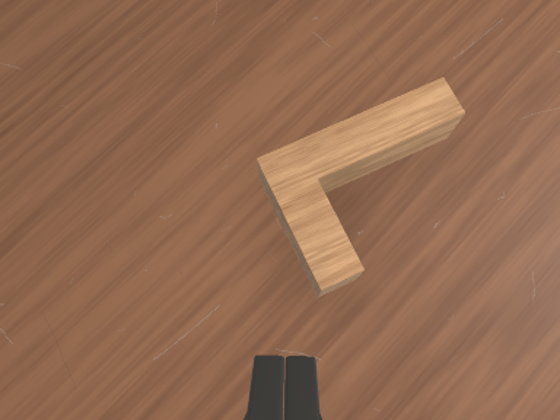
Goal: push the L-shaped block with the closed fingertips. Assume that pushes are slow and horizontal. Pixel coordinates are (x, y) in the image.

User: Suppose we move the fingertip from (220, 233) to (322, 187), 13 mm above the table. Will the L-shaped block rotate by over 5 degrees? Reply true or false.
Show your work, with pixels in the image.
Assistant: In the image, it goes mostly right.
The center of mass is at (345, 176).
The push's line passes through the center of mass.
Pushing right, through the center of mass, slides it with almost no turn.
Answer: false
